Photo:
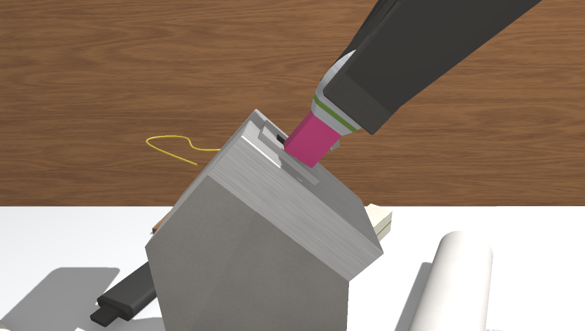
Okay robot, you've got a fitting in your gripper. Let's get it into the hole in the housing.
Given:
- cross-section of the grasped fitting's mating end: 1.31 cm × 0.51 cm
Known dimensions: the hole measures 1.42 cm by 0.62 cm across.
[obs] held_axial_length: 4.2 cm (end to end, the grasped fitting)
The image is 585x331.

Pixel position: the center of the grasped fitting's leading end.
(297, 156)

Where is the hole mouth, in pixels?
(291, 148)

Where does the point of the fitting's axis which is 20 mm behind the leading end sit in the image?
(333, 114)

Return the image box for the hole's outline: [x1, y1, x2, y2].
[277, 135, 305, 162]

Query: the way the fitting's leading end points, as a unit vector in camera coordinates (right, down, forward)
[-0.62, 0.70, 0.35]

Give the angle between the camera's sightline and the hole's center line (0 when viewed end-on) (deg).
76°

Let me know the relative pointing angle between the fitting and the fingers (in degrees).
0°

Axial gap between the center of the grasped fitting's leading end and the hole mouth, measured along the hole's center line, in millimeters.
2 mm

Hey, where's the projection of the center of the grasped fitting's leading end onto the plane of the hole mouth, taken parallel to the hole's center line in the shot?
(293, 159)

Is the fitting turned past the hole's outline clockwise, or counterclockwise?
counterclockwise

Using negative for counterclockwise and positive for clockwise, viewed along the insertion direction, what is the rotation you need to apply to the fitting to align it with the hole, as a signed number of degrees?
+10°

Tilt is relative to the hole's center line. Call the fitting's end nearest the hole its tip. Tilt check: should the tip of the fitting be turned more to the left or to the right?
left

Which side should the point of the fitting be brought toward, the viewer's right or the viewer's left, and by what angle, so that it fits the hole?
The viewer's left, 3°

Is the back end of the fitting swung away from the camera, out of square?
No

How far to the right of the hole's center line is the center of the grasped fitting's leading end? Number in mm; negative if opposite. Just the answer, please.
3

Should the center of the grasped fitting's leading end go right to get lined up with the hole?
no

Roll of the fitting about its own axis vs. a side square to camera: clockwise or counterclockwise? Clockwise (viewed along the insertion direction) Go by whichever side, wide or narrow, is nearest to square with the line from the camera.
counterclockwise

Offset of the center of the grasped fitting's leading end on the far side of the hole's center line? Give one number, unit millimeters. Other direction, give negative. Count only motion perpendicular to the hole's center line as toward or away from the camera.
-10

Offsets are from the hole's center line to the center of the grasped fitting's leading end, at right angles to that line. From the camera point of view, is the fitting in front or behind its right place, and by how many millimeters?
In front, 10 mm

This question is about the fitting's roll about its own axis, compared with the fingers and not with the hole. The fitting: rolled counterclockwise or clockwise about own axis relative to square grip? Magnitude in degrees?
counterclockwise, 10°
